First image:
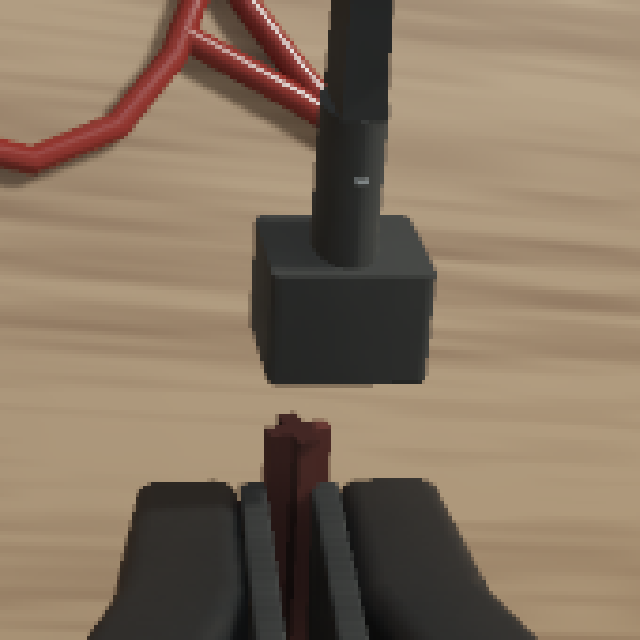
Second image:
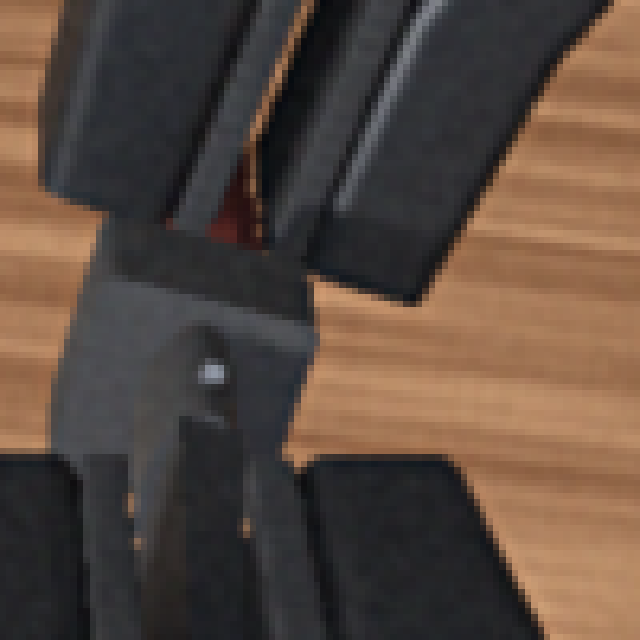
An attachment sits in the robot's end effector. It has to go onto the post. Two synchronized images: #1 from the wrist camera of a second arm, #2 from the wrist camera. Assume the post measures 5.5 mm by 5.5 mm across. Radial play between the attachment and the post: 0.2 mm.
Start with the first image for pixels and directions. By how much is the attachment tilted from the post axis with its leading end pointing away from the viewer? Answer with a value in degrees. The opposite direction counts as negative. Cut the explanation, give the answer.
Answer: -1
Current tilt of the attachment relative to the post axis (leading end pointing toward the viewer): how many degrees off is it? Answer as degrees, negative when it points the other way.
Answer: 1
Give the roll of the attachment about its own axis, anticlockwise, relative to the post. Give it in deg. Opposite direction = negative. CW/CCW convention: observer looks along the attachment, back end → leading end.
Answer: -14
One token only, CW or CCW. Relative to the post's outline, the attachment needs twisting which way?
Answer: CCW
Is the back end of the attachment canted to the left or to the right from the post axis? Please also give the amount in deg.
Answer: 1° right
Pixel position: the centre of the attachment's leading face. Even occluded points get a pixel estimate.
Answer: (335, 352)
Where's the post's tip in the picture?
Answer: (297, 427)
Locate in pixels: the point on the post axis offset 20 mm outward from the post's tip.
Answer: (308, 205)
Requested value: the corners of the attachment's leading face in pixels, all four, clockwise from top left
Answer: (248, 320), (399, 319), (427, 386), (267, 387)
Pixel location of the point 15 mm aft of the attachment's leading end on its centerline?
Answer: (348, 181)
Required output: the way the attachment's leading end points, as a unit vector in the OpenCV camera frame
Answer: [-0.03, 0.87, 0.49]
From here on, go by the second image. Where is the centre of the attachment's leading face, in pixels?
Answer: (179, 332)
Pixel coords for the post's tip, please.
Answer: (222, 291)
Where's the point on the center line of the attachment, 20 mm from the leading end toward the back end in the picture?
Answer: (186, 481)
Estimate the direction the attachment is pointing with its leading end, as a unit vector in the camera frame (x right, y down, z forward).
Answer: [0.02, -0.45, 0.89]
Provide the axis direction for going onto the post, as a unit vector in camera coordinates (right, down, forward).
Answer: [0.00, -0.45, 0.89]
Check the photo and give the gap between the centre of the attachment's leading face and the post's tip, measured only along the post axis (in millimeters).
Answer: 7
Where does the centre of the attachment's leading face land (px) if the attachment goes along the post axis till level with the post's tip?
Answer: (175, 288)
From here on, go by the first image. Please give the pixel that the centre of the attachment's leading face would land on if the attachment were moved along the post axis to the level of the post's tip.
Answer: (331, 423)
